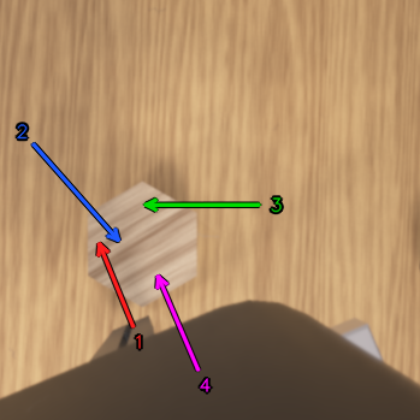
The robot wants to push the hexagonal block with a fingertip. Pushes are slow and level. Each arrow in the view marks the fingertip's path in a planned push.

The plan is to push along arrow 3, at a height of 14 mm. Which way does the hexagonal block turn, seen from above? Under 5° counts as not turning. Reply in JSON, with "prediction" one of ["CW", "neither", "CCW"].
{"prediction": "CCW"}
